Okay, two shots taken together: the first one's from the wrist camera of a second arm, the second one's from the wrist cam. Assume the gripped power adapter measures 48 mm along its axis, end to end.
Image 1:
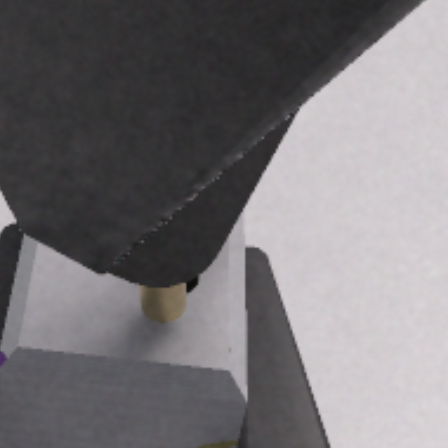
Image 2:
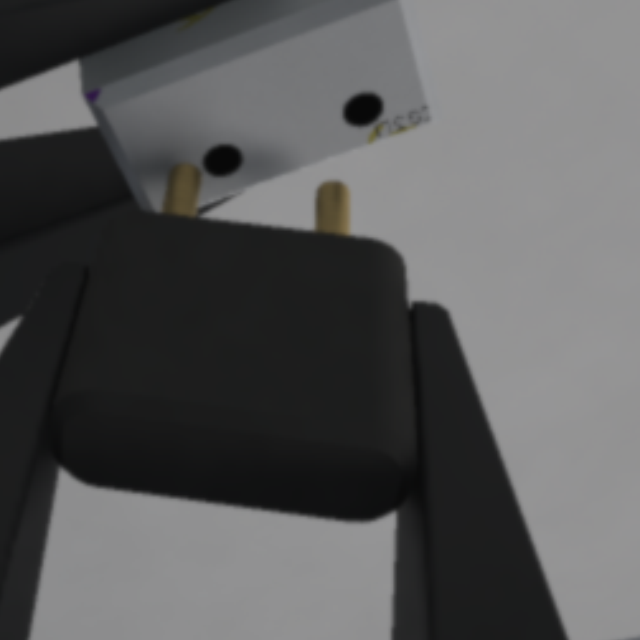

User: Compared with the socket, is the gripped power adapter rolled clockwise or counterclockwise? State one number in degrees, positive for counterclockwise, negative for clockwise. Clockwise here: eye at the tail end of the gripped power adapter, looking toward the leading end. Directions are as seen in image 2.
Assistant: -24
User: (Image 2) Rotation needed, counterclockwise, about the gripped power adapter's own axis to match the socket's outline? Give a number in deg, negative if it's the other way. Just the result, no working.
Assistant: 24
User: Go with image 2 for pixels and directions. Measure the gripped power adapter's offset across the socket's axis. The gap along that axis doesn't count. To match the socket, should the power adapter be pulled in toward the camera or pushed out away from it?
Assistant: Pulled in
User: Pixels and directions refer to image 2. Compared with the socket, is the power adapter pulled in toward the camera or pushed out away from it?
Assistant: Pushed out
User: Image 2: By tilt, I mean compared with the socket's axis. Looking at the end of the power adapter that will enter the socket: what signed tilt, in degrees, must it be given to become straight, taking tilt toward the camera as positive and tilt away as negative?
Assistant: 6°
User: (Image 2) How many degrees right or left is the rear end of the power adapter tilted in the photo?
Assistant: 12° left.
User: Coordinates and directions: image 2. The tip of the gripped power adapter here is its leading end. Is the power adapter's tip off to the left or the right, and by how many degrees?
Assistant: The right, 12°
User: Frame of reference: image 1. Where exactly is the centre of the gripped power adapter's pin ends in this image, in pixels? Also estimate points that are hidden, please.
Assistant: (206, 230)
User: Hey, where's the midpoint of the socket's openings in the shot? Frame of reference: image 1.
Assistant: (176, 210)
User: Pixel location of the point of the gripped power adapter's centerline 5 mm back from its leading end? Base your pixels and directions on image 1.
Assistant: (206, 201)
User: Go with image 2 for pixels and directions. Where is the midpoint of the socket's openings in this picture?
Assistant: (292, 135)
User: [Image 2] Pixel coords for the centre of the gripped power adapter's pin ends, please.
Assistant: (259, 183)
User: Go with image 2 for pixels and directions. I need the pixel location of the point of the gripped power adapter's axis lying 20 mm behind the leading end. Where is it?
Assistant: (248, 283)
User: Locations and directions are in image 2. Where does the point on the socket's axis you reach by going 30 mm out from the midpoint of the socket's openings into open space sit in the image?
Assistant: (344, 295)
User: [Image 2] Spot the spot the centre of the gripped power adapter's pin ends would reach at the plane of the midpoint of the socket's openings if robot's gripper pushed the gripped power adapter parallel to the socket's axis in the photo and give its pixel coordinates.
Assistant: (255, 168)
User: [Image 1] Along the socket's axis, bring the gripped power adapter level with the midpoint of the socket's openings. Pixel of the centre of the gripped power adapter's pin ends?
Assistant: (202, 253)
